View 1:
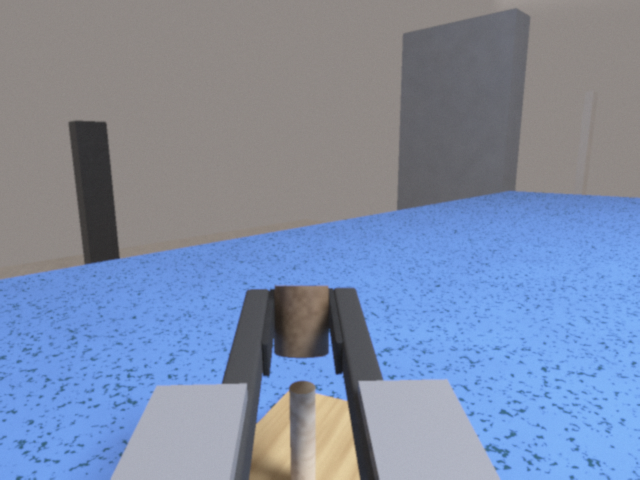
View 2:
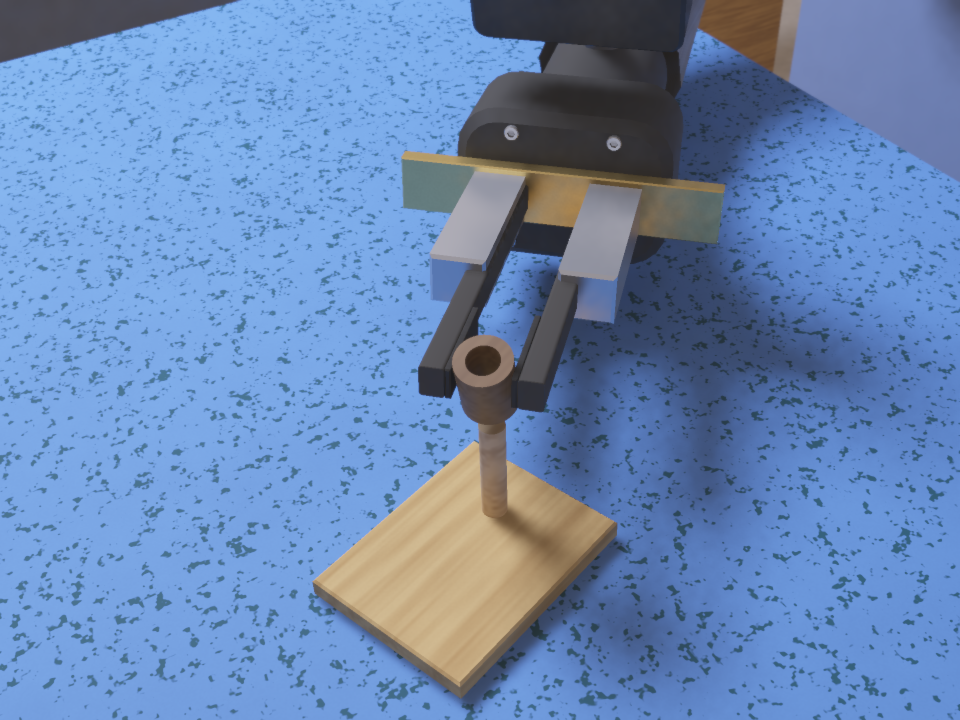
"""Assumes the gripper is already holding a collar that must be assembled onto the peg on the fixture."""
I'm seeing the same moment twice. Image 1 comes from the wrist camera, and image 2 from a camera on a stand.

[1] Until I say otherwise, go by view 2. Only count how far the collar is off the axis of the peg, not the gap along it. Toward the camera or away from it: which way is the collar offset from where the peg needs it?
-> Toward
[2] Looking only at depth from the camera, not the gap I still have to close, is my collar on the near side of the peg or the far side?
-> It's on the near side.
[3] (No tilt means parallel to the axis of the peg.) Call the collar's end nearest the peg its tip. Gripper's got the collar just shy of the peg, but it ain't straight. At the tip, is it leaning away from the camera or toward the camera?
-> Away
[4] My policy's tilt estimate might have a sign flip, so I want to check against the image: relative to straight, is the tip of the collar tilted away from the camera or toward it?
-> The tip is tilted away from the camera.
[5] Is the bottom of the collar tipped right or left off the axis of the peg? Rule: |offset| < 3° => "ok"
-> Right
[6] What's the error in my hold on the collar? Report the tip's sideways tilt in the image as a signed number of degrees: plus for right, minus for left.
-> 4.7°
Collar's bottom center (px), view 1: (301, 353)
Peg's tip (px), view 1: (302, 387)
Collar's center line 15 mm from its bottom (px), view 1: (301, 302)
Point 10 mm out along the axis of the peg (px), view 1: (301, 355)
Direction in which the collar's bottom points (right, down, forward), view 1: [0.00, 1.00, -0.08]
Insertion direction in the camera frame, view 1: [0.01, 0.98, 0.20]
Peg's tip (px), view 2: (491, 424)
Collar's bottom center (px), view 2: (490, 399)
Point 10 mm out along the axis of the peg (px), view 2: (491, 398)
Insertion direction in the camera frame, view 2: [0.03, 0.75, 0.66]
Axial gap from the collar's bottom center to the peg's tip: 10 mm
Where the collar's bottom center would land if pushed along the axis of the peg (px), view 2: (491, 426)
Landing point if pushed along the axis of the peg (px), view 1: (302, 385)
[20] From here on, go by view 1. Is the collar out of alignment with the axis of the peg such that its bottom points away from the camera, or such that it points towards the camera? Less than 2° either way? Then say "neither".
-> Towards
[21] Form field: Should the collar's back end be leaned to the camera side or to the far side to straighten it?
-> The back end should be leaned 16.5° to the camera side.
